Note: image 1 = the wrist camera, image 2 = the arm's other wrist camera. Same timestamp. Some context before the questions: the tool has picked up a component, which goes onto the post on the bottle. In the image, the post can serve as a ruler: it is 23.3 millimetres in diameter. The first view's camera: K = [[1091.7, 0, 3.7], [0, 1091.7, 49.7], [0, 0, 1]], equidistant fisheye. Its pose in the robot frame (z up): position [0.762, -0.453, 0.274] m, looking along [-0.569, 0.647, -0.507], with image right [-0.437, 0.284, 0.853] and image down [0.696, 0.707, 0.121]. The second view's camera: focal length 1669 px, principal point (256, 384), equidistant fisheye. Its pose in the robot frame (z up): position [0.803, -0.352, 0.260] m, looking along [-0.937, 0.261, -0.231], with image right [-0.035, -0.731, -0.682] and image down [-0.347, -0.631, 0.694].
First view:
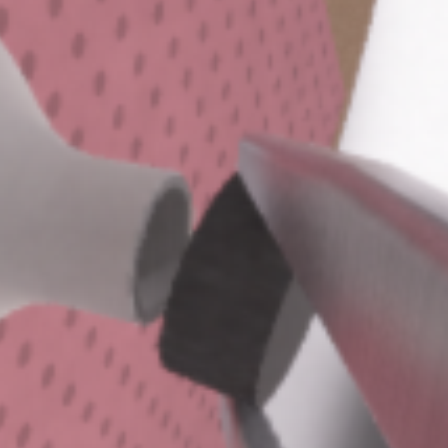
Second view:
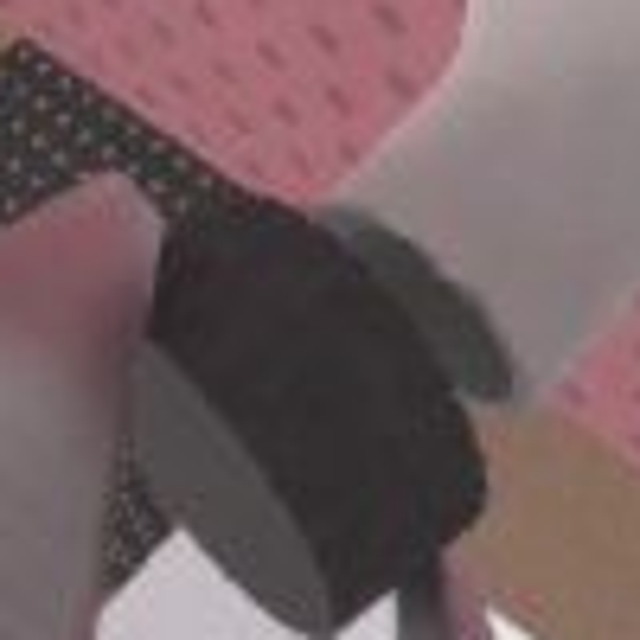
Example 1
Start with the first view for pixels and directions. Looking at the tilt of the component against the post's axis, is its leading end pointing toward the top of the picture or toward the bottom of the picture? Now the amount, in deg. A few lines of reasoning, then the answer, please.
Leading end at (208, 271)
10 mm back along its center line: (271, 295)
If it were straight, that would be at (273, 284)
The difference has a component of 10.9 px toward the bottom of the picture
At about 7.06 px/mm, that's 10.9 / 7.06 = 1.5 mm
Its rear end leans asin(1.5 / 10) = 9° that way, so its leading end points toward the top of the picture
Answer: Up, 9°
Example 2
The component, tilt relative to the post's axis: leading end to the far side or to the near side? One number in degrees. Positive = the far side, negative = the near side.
-3
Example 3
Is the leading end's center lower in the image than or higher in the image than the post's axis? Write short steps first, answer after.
Leading end at (208, 271), post at (165, 249)
Gap along the axis ≈ 7.2 mm
Pushed straight on, it lands at (162, 261)
Its miss has a component of 12.1 px toward the bottom of the picture
Scale that way ≈ 6.79 px/mm
Offset = 12.1 / 6.79 = 1.8 mm
Answer: Lower
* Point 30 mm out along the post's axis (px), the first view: (362, 289)
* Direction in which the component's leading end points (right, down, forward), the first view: [-0.83, -0.28, 0.48]
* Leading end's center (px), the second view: (348, 363)
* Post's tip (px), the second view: (419, 314)
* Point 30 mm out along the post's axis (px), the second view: (151, 592)
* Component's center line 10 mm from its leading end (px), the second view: (247, 439)
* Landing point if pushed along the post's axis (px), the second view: (410, 299)
